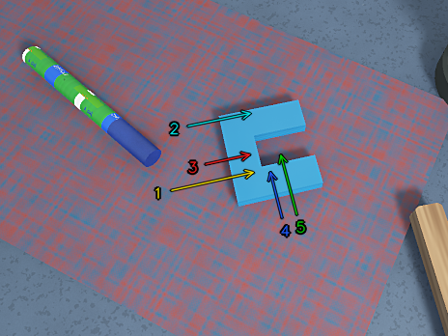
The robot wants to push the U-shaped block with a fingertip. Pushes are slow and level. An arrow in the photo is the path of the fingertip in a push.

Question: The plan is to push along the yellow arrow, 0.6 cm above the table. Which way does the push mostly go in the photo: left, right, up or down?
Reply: right

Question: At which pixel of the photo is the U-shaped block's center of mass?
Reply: (265, 152)

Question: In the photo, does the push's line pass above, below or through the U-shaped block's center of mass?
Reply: Below it

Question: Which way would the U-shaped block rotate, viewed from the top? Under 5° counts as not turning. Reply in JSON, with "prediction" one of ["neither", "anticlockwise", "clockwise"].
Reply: {"prediction": "anticlockwise"}
